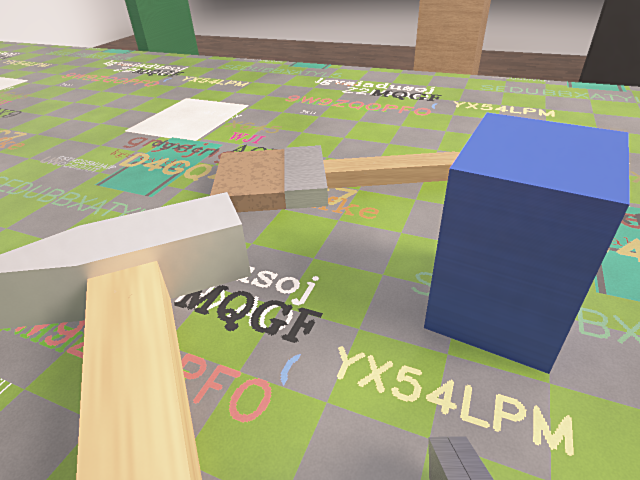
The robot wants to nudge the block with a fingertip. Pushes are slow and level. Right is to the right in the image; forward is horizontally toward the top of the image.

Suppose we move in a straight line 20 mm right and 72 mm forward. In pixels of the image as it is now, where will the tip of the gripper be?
[453, 289]

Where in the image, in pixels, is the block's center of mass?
[517, 238]

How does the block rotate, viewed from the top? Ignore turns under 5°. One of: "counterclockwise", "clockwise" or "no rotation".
clockwise

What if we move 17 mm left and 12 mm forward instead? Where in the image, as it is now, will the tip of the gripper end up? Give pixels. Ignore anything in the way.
[384, 420]

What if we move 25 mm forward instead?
[429, 383]
